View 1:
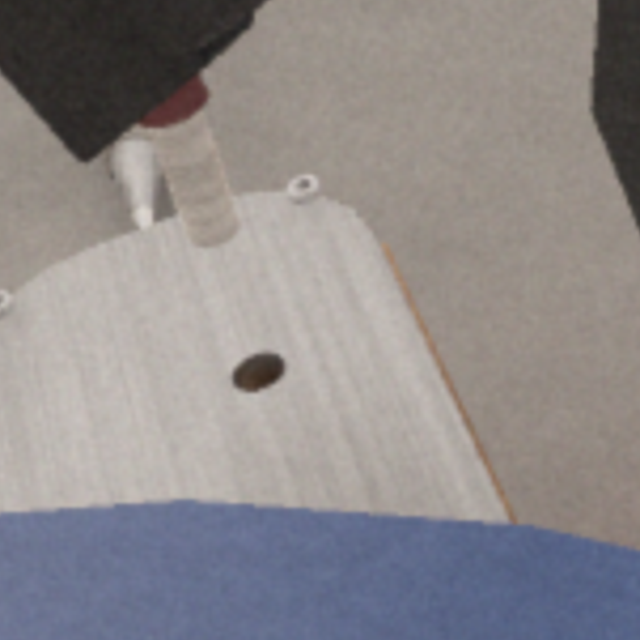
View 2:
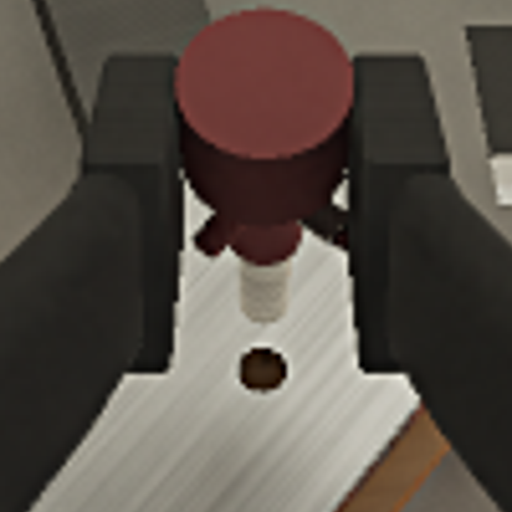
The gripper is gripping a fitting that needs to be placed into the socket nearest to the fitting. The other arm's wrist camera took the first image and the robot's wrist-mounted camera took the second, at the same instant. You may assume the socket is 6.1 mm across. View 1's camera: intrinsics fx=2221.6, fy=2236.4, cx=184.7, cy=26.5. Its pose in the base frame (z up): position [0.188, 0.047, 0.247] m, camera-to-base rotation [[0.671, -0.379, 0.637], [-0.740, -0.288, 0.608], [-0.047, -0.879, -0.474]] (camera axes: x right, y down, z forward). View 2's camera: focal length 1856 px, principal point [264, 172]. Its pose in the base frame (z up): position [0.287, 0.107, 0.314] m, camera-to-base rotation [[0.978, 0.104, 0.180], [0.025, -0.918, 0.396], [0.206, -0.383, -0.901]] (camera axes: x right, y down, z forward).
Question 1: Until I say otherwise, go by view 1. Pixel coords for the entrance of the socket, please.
[258, 372]

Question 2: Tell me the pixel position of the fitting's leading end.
[214, 231]

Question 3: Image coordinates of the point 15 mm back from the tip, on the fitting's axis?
[172, 112]

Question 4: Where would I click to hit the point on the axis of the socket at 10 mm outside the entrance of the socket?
[231, 299]

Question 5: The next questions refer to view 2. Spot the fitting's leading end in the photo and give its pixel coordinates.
[264, 302]

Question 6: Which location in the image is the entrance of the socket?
[262, 370]

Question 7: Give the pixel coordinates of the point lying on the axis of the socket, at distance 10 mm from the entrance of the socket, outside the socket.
[262, 331]

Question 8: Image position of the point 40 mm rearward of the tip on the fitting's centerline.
[264, 107]

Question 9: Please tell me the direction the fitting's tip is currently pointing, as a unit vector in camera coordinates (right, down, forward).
[0.00, 0.51, 0.86]

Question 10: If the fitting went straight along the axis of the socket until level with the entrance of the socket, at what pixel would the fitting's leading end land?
[264, 379]

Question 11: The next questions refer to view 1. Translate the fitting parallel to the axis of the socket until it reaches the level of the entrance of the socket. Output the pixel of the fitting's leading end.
[268, 373]

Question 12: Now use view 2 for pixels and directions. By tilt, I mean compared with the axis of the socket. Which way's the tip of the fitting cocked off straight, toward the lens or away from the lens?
Away

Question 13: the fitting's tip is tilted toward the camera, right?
no

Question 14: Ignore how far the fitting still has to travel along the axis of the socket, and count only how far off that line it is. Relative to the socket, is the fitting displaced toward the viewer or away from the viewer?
Toward the viewer

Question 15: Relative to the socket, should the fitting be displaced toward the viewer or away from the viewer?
Away from the viewer
